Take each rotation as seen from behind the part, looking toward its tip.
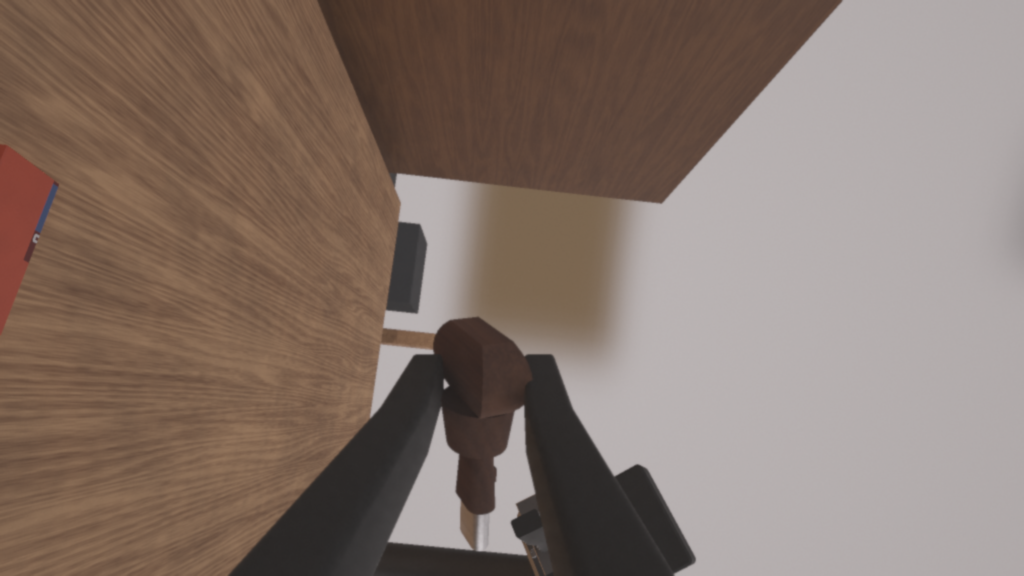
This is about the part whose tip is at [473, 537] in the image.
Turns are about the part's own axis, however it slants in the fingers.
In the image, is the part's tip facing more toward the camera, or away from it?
away
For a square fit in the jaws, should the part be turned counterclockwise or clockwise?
clockwise
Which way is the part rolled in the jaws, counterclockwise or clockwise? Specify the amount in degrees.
27° counterclockwise
